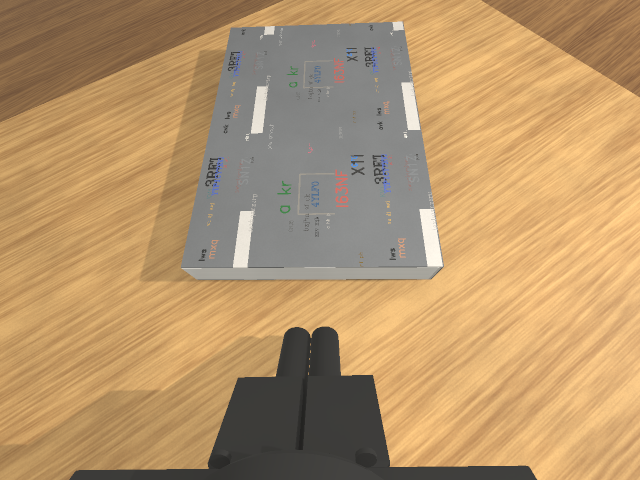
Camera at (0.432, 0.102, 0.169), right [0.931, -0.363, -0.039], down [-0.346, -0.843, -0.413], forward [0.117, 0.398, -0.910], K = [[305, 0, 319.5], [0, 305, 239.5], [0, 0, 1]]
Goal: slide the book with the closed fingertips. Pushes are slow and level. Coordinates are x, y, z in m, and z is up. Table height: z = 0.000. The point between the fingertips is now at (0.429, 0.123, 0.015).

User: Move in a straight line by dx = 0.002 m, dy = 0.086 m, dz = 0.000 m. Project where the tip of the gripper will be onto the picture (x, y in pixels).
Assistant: (263, 196)

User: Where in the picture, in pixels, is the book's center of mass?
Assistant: (314, 132)

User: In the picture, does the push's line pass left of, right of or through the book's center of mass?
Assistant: Left of it

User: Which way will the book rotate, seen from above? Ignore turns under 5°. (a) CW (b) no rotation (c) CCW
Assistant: a

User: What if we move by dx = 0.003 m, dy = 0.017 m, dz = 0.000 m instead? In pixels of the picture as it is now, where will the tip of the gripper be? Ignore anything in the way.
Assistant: (305, 302)

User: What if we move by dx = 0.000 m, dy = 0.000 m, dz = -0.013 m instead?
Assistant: (312, 339)

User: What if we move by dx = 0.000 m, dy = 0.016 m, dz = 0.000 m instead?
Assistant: (299, 305)

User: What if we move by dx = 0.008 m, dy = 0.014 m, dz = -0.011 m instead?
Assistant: (317, 309)
